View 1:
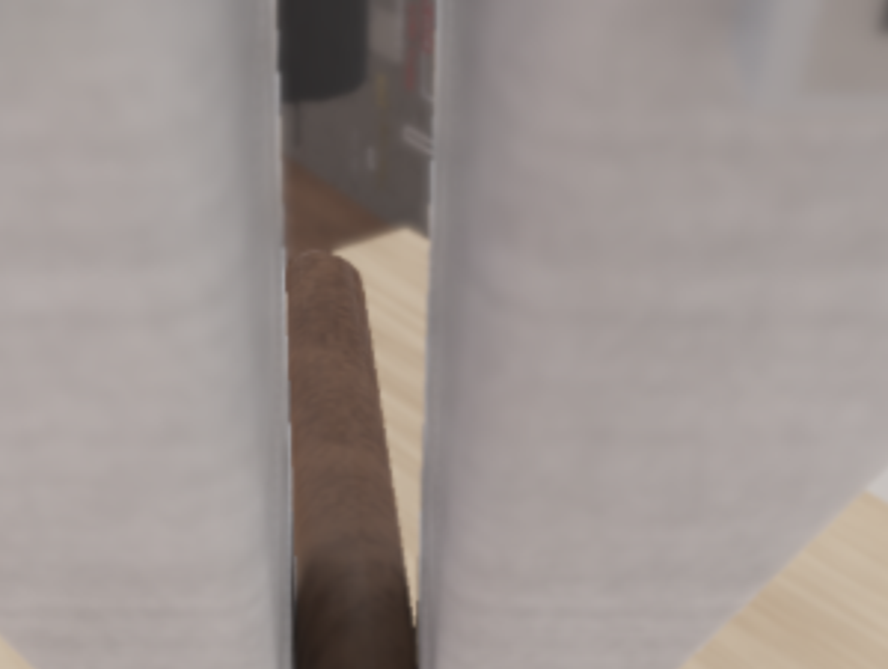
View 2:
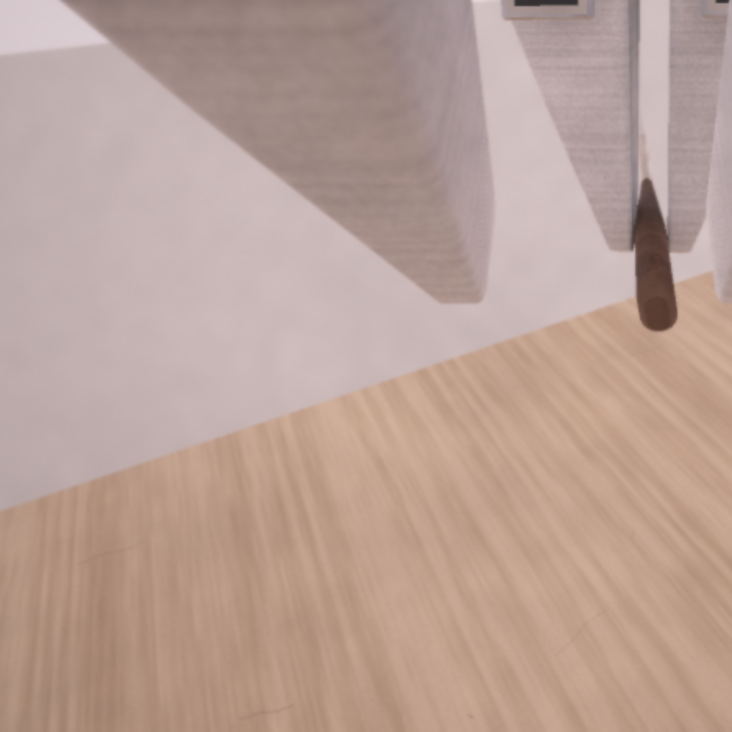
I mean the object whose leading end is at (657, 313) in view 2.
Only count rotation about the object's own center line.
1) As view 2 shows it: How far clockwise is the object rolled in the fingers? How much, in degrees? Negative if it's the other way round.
-9

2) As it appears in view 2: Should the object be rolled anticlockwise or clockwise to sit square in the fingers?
Clockwise

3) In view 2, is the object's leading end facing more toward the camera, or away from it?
Toward
